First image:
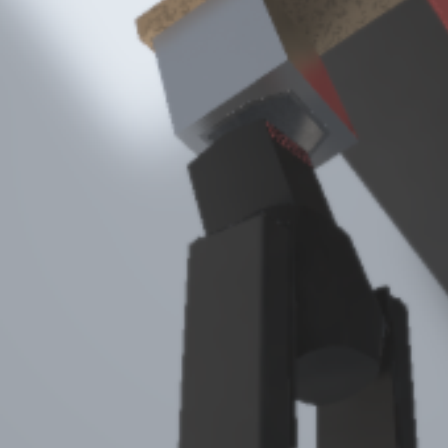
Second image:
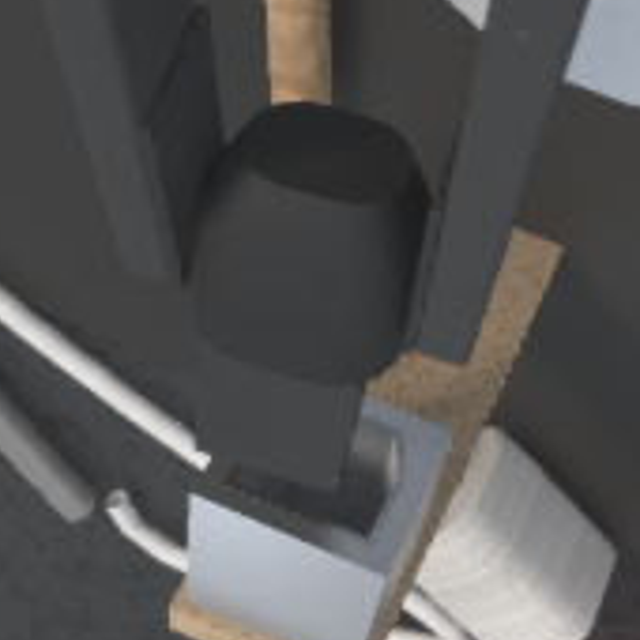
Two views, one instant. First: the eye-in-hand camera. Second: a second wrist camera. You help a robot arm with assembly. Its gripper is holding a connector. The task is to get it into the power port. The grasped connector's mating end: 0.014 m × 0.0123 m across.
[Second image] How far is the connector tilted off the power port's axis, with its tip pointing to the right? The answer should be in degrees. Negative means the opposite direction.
0

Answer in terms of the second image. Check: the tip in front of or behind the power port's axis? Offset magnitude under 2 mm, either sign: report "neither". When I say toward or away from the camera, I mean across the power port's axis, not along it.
neither

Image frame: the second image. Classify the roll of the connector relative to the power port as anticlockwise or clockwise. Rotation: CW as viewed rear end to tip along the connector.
Anticlockwise

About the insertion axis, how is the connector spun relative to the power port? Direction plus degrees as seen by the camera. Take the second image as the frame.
CCW 7°
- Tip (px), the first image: [251, 160]
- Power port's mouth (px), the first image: [270, 138]
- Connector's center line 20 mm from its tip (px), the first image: [289, 269]
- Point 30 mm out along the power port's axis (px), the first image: [329, 297]
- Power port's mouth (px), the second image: [326, 461]
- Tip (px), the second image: [282, 423]
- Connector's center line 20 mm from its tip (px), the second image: [304, 289]
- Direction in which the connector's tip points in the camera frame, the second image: [-0.13, 0.45, 0.88]
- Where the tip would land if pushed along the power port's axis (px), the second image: [277, 459]
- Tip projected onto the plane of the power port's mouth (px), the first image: [241, 129]
